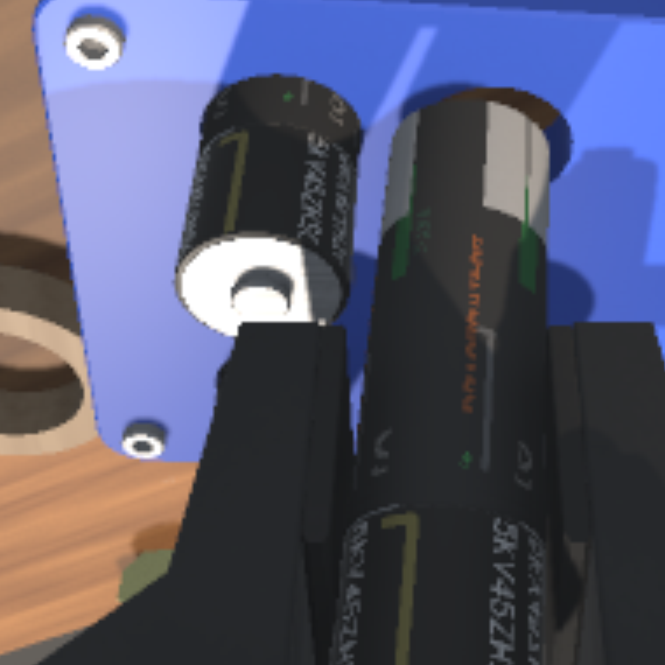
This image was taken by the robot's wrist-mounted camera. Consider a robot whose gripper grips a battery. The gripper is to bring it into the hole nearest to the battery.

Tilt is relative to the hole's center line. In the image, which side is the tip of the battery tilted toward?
Right

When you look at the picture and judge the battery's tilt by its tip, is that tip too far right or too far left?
The tip is too far right.

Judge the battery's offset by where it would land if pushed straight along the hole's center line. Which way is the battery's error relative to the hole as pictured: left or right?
Left

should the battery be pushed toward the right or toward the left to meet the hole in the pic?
toward the right

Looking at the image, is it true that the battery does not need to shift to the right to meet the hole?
No

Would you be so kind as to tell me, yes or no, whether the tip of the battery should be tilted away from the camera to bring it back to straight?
Yes

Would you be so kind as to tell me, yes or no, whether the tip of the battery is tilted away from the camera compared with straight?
No

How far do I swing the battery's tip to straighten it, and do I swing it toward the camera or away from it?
4°, away from the camera

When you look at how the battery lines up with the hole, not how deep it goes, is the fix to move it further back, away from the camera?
Yes
